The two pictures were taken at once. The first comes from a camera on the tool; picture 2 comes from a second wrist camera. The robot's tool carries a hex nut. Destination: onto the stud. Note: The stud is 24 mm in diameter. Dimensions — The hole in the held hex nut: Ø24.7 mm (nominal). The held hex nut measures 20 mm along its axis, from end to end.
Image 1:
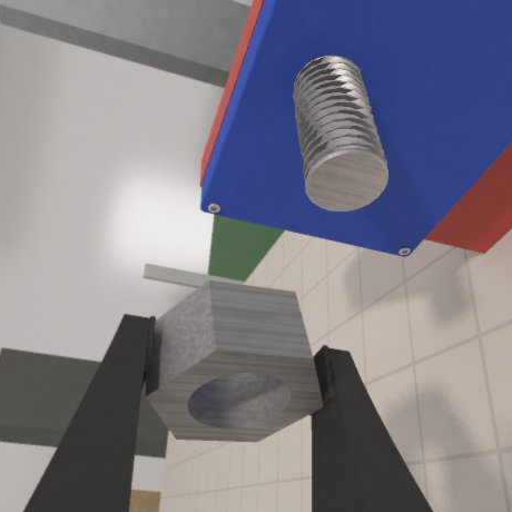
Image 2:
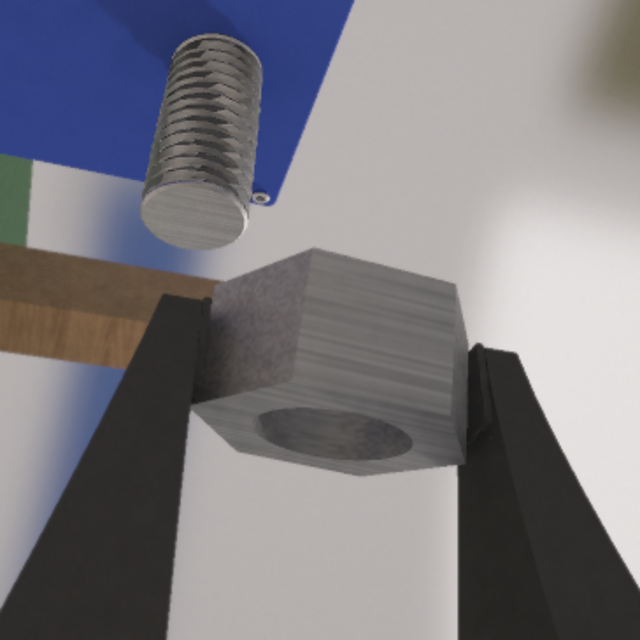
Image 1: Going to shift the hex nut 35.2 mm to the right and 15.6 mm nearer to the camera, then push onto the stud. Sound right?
No. Swing the hex nut's back end 7° to the left and 5° further from the camera, pivoting on its leading end. Then make that move, and push it straight on.
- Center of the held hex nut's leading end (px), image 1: (230, 334)
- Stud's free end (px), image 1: (347, 184)
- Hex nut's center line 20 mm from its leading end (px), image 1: (239, 400)
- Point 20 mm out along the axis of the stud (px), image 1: (357, 236)
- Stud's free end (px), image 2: (194, 220)
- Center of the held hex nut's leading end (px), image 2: (346, 315)
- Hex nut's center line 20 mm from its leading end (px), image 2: (331, 433)
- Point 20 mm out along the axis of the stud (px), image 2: (182, 297)
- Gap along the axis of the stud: 36.7 mm
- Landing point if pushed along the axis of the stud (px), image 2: (345, 155)
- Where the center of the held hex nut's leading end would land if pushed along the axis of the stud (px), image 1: (231, 233)
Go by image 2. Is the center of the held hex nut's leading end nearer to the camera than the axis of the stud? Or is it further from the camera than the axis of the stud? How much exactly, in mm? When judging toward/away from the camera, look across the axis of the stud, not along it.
Nearer, 24.3 mm
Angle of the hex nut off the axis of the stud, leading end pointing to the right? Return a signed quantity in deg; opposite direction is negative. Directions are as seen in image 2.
6
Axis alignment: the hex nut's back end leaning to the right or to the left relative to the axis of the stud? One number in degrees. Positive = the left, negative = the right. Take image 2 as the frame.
6
